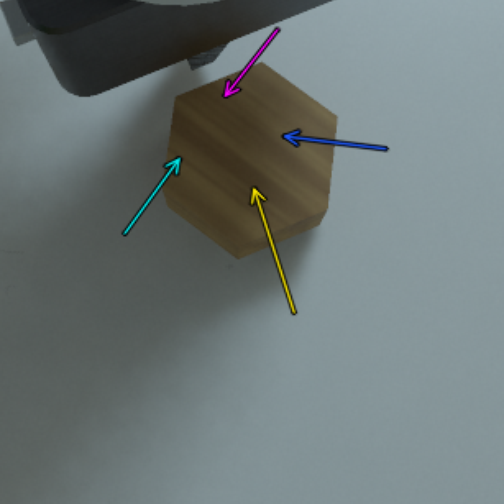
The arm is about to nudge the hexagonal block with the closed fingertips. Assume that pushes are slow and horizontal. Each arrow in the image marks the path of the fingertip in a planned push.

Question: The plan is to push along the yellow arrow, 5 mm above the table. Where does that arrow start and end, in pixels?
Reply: From (294, 312) to (254, 189)

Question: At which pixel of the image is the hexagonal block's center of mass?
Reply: (249, 163)

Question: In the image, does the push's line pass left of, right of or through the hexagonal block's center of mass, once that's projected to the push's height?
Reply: Through it

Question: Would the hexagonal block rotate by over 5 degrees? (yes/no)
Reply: no
